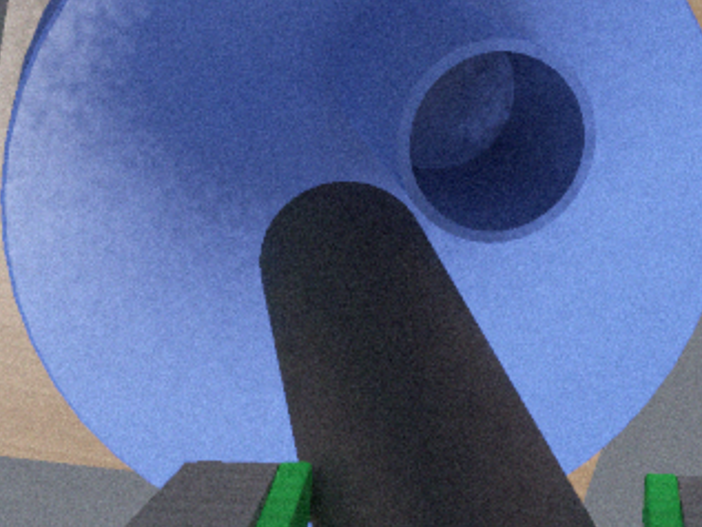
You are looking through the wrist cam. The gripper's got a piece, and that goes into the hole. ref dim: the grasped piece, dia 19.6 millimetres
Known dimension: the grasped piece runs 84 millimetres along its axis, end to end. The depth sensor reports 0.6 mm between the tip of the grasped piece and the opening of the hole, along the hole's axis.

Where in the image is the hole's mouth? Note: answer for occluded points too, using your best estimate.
x=499, y=144
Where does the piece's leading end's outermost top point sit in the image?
x=338, y=189
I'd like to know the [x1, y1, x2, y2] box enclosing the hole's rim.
[410, 51, 584, 231]
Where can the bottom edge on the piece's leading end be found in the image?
x=349, y=325
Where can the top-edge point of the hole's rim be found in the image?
x=496, y=51
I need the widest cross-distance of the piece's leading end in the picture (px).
146 px
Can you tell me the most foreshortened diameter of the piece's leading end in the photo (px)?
136 px
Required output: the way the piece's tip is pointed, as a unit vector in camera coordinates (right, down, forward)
[-0.28, -0.42, 0.87]
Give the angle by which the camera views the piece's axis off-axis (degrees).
21°
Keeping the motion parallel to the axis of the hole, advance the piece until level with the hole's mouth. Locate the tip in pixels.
x=342, y=257
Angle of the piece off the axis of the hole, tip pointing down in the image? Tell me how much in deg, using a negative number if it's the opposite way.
0
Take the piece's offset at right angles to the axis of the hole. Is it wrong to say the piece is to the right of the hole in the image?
Yes
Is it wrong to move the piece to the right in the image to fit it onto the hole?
No
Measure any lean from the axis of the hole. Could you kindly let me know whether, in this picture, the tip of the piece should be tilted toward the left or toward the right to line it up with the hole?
The tip should be tilted toward the left.
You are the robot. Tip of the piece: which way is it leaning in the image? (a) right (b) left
a
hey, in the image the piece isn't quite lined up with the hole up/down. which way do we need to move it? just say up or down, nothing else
up
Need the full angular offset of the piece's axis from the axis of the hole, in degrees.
3°
